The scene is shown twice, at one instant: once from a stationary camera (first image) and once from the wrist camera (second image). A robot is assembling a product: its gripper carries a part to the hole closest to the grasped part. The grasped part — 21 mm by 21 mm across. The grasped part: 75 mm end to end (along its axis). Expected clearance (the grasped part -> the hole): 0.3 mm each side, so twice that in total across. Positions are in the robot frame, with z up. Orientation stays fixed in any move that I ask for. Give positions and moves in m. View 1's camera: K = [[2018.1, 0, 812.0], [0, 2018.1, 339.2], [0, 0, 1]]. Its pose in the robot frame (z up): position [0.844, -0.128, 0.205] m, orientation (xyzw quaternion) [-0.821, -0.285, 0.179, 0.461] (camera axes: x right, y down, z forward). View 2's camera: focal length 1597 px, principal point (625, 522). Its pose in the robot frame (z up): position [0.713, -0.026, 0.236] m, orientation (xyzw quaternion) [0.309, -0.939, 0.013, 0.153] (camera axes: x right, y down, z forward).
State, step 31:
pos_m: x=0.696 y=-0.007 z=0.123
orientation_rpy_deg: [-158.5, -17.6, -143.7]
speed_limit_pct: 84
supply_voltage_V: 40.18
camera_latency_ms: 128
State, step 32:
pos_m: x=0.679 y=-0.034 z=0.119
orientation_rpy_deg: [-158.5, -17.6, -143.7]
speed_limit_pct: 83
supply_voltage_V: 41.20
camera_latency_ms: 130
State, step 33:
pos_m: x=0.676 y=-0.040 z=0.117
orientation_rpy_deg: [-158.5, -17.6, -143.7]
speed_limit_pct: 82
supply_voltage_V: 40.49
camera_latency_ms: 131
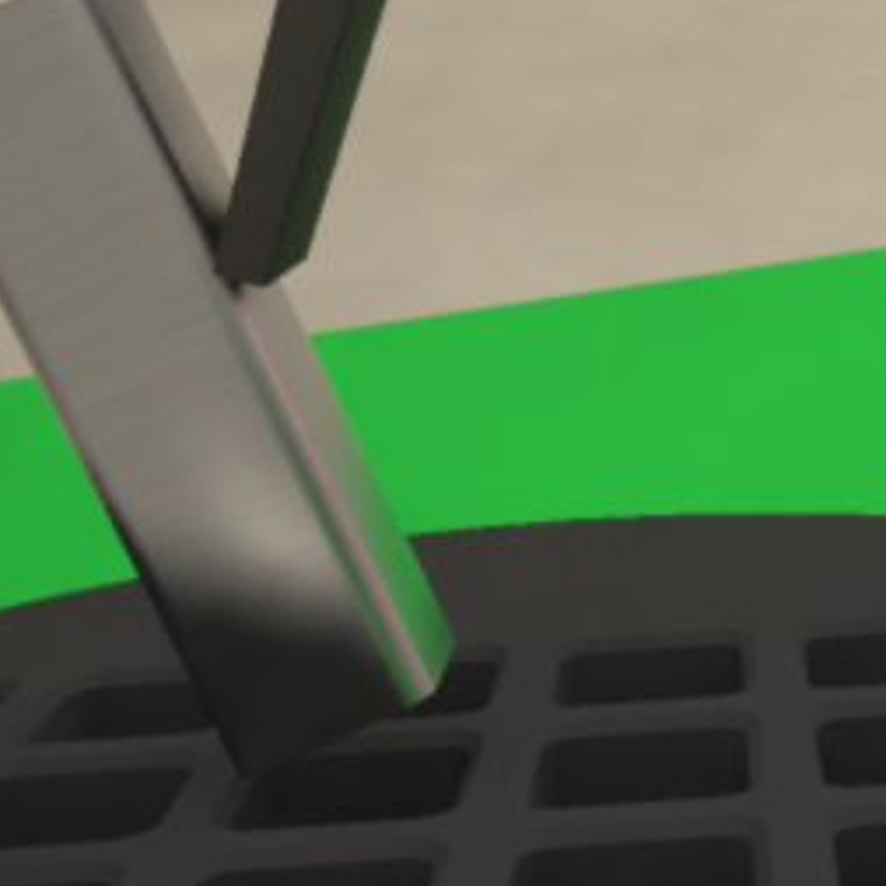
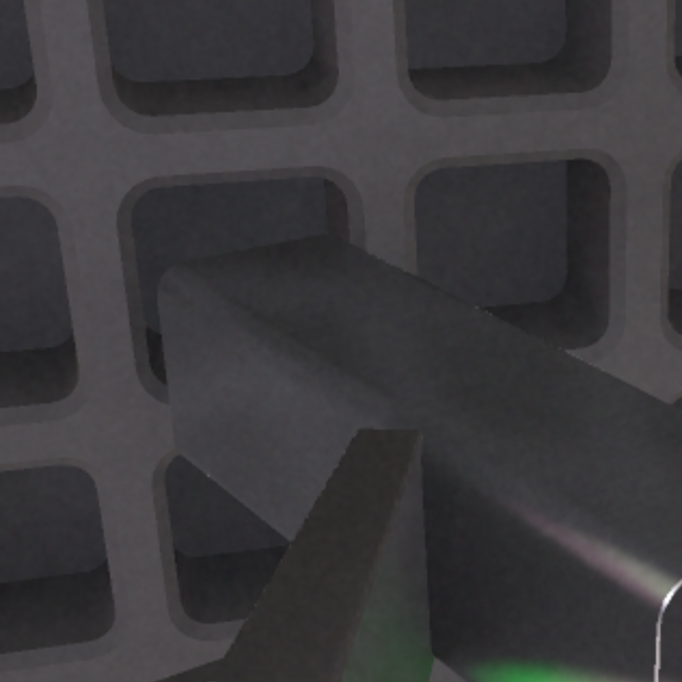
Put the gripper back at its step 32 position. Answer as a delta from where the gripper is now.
x=0.003 y=0.006 z=0.002
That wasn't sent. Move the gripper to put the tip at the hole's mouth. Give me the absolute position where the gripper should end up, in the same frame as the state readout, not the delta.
x=0.680 y=-0.044 z=0.113
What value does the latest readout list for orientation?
[-158.5, -17.6, -143.7]
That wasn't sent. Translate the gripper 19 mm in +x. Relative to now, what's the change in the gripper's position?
x=0.019 y=0.000 z=0.000
